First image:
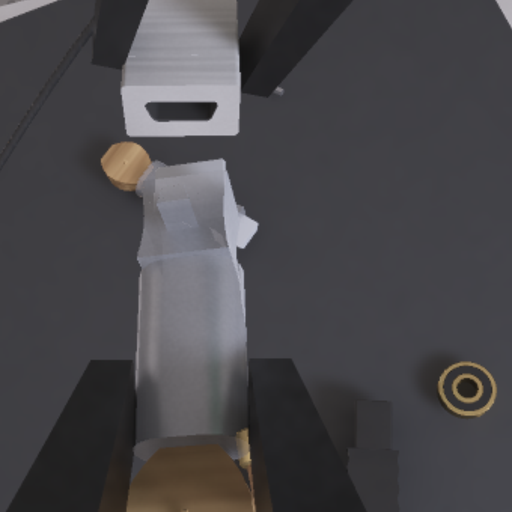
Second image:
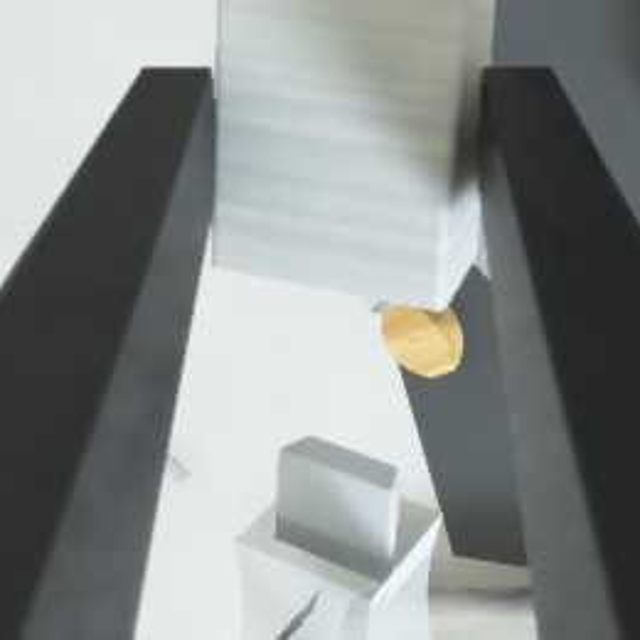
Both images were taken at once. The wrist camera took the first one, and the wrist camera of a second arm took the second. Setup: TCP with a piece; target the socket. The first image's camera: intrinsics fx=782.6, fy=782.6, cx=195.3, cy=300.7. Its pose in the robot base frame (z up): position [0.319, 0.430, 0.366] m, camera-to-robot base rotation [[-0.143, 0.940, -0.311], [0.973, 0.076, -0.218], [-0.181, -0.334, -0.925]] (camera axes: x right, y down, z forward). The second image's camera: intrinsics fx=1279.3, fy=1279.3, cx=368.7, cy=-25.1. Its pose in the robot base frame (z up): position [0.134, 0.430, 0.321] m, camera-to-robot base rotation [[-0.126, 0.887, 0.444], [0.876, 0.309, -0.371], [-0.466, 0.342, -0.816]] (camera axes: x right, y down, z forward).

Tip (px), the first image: (191, 169)
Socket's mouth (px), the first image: (181, 111)
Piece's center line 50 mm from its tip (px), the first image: (191, 393)
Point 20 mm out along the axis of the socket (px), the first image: (180, 181)
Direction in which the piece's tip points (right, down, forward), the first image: [0.00, -0.86, 0.50]
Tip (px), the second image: (343, 459)
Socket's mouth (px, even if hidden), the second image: (346, 258)
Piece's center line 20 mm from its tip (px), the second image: (335, 618)
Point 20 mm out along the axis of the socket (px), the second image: (338, 421)
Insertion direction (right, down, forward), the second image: [0.05, -0.97, -0.22]
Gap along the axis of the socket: 21.1 mm
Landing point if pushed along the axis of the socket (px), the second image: (352, 281)
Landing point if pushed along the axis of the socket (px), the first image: (191, 95)

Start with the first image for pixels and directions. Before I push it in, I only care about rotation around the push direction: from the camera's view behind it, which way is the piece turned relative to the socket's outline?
Counterclockwise

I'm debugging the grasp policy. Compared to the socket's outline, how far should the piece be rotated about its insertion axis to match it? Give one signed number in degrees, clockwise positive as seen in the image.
11°

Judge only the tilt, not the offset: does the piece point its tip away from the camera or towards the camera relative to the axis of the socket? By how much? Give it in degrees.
0°

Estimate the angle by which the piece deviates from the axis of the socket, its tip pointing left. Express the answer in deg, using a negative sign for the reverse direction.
0

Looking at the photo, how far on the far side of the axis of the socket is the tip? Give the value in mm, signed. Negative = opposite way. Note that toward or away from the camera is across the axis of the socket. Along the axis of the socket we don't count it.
-5.1

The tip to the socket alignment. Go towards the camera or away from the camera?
Away

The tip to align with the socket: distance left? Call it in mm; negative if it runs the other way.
2.3

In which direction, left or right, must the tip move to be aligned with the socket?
Left
